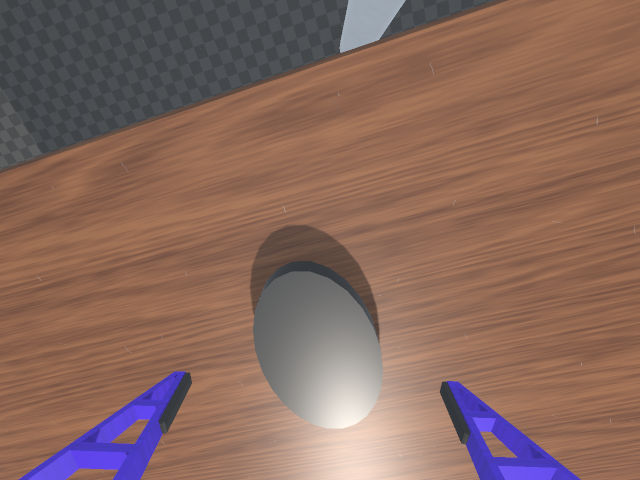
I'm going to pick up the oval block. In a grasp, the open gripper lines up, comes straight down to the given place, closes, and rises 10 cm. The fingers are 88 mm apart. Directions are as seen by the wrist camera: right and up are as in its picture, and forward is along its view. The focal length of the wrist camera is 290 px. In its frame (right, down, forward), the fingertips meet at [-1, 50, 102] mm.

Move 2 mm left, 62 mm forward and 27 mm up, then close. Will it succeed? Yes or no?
No

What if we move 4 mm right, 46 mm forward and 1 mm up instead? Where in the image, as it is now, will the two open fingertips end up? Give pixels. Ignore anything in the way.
[238, 332] and [409, 338]

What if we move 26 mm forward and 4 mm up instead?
[217, 341] and [416, 348]
